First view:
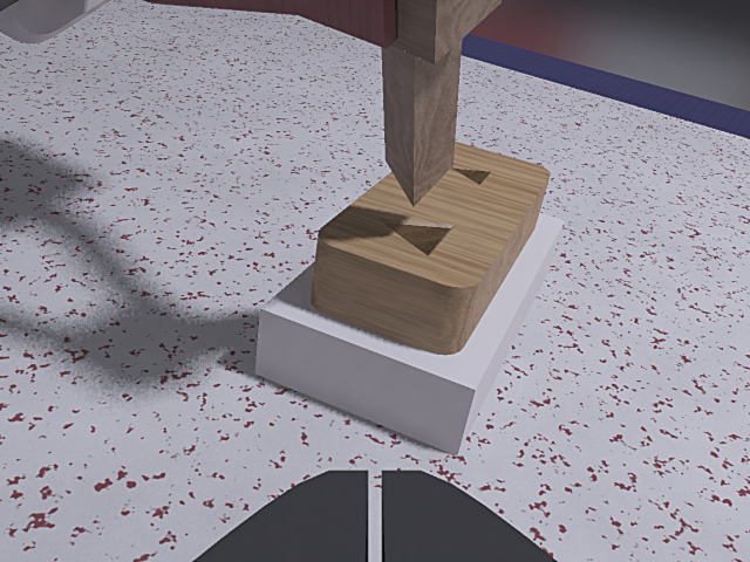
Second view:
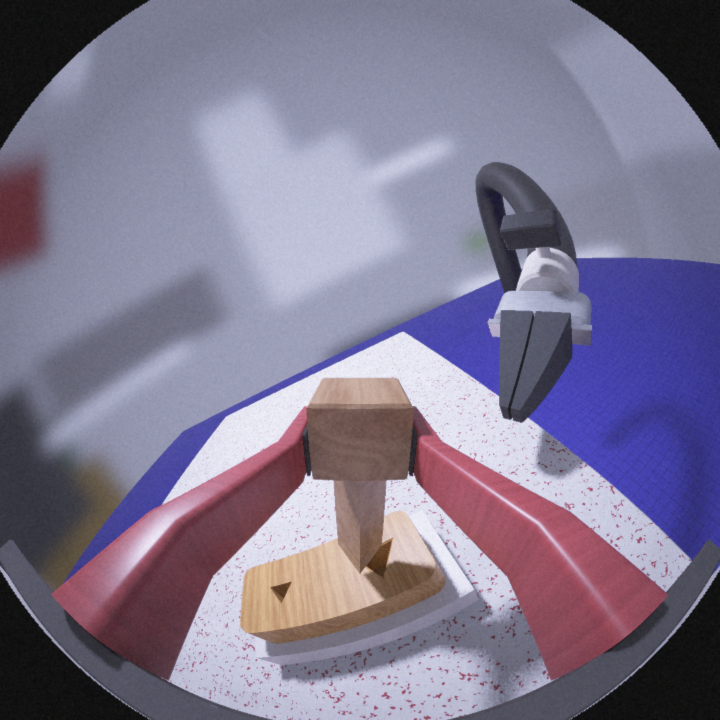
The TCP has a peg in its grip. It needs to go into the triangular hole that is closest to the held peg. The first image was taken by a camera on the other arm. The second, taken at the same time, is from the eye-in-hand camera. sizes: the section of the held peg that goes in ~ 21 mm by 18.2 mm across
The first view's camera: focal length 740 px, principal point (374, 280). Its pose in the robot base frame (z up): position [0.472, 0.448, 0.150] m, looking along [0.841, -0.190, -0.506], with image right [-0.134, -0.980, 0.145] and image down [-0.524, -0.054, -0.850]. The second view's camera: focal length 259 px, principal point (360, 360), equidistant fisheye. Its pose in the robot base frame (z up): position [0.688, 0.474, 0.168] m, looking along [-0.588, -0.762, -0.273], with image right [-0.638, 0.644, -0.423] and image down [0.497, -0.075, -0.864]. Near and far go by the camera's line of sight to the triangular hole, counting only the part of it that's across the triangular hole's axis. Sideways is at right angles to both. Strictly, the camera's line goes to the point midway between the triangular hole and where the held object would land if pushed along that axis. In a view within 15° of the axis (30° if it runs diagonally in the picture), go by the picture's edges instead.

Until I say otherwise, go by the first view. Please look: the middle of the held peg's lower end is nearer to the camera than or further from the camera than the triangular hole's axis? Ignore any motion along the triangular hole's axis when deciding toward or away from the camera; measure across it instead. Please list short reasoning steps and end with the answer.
The first view: tip at (417, 178), triangular hole at (420, 232)
The second view: tip at (360, 554), triangular hole at (375, 557)
Let g be the gap along the axis, d the offset away from the first view's camera, and s the offset to the right in the first view
s ≈ -4.0 mm
In the first view it looks 15.7 mm out along the axis: 0.9 g + 0.44 d = 15.7
In the second view it looks -4.1 mm across the axis (right is positive): -1.0 d + 0.07 s = -4.1
Solving: g = 15.6 mm, d = 3.8 mm
=> Further

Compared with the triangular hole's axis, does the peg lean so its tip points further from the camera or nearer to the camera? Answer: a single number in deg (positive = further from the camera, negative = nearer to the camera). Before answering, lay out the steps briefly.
If it were straight, the peg would be seen about 68° from end-on
It's seen about 43° from end-on
Its rear end leans 68 - 43 = 25° nearer to the camera, so its tip points further from the camera
=> 25

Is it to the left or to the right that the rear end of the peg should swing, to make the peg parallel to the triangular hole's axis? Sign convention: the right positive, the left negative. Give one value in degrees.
7

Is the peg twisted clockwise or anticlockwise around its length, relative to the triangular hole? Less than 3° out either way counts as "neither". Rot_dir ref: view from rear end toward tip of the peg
Clockwise

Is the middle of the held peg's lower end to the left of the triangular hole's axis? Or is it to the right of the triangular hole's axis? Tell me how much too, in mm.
Left, 4.0 mm

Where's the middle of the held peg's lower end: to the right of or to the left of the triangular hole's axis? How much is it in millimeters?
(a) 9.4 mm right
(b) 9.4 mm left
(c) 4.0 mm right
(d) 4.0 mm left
d
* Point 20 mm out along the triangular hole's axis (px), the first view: (431, 172)
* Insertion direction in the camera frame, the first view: [-0.14, 0.85, 0.51]
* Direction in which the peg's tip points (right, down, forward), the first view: [0.04, 0.58, 0.81]
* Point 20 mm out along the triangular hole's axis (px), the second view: (358, 540)
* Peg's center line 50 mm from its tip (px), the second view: (360, 473)
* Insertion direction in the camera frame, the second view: [0.42, 0.86, 0.27]
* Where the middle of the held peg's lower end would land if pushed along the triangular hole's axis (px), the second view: (373, 566)
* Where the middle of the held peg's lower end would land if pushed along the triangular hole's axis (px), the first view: (408, 224)
